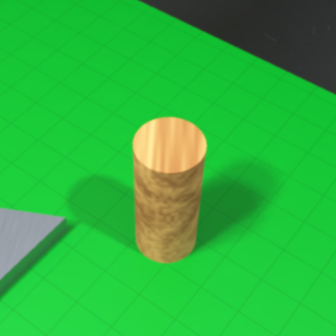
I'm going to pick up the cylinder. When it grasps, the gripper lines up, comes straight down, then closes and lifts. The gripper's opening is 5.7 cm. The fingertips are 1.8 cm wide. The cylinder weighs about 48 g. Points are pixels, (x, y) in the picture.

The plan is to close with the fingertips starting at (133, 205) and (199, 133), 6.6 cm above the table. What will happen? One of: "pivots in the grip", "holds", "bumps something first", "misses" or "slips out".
holds
